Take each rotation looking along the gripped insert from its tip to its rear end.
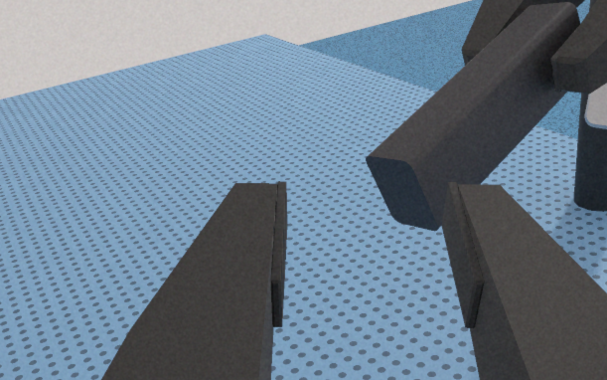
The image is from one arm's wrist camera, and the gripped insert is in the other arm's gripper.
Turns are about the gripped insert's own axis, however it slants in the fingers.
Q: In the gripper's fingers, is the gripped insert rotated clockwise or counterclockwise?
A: counterclockwise
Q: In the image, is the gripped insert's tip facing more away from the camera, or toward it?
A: toward
